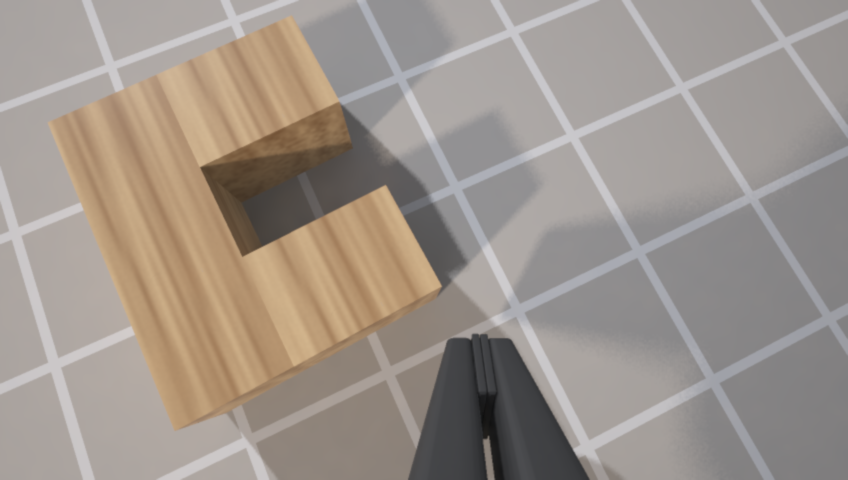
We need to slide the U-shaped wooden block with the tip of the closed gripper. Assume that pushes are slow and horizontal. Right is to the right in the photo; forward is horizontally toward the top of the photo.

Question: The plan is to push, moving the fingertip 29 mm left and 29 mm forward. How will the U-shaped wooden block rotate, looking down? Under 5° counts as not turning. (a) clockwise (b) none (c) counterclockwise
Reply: c
